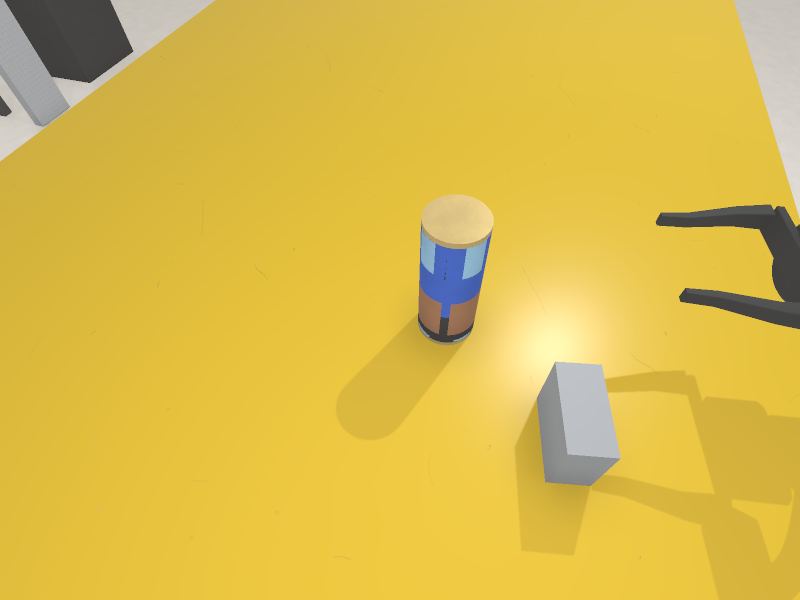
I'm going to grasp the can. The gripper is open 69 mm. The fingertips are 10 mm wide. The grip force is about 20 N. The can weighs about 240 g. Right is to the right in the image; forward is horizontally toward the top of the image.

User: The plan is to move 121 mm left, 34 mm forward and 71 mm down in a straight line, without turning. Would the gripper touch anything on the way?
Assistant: No.
